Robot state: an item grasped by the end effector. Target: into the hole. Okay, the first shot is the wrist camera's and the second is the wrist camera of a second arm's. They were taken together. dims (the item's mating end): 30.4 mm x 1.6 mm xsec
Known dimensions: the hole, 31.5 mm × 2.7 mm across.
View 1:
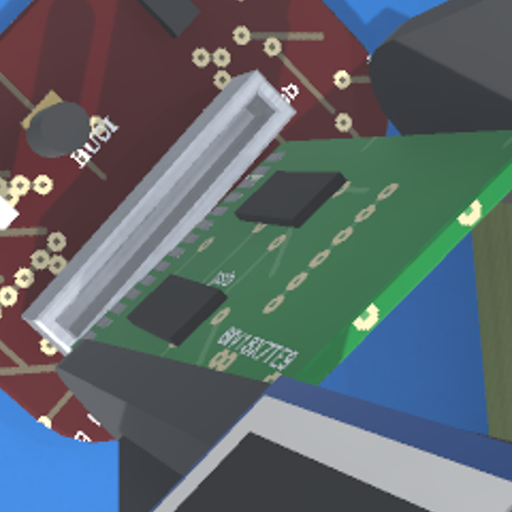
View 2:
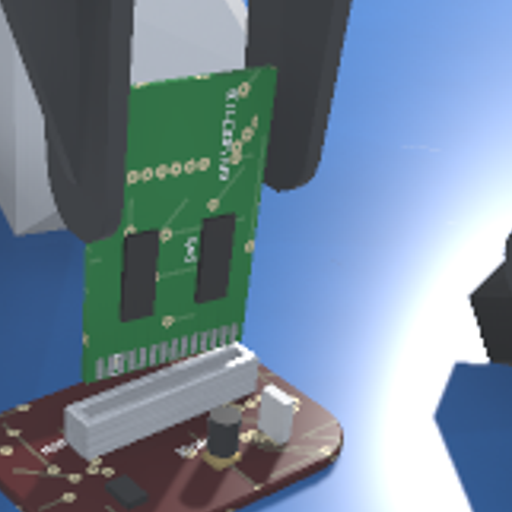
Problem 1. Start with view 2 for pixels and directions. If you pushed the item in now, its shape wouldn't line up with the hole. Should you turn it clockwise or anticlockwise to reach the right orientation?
Turn it anticlockwise.

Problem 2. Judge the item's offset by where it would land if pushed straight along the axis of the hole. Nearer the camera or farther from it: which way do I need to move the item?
Nearer the camera.

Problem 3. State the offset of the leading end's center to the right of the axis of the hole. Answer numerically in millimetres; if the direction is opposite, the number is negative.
0

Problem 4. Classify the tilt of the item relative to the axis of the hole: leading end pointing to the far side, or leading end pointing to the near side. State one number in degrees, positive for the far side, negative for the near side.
-2.7

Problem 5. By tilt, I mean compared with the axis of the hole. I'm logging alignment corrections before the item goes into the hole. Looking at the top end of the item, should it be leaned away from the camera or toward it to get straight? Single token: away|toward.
toward

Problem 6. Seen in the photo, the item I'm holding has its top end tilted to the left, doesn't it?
No

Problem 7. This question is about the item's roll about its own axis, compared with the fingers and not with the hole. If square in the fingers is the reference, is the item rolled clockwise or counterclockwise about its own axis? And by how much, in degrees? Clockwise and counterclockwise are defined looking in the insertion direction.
0.0°
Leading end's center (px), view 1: [183, 248]
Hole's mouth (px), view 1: [170, 213]
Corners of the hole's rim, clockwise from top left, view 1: [259, 93], [276, 111], [78, 338], [58, 320]
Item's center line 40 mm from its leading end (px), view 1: [361, 288]
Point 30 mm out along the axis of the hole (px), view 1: [292, 208]
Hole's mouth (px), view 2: [165, 380]
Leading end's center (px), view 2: [163, 360]
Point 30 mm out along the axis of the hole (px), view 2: [174, 204]
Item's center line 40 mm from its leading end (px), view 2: [184, 111]
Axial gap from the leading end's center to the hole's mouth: 1 mm
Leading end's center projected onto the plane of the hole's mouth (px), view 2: [163, 367]
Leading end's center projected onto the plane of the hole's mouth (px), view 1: [179, 248]

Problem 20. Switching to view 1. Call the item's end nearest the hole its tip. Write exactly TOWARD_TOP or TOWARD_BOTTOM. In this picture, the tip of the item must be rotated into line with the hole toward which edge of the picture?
TOWARD_BOTTOM

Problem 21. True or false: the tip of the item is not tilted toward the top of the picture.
False

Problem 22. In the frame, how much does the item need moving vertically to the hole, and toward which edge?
4 mm, toward the top edge

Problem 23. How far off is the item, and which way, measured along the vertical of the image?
4 mm toward the bottom
